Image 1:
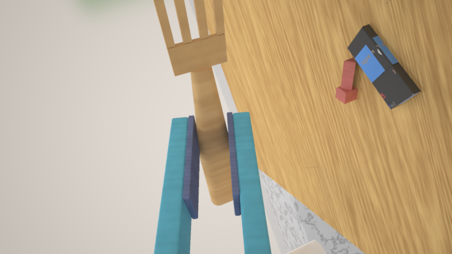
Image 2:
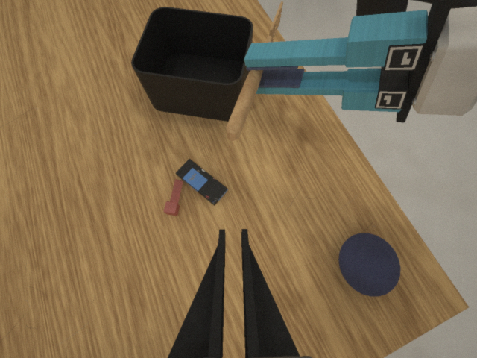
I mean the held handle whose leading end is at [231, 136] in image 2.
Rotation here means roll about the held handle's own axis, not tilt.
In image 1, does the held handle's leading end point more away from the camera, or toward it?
away
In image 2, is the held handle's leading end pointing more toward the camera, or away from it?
toward
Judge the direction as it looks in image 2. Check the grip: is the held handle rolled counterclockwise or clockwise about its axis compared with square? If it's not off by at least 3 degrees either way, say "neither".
clockwise
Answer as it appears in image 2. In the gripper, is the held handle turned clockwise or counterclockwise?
clockwise
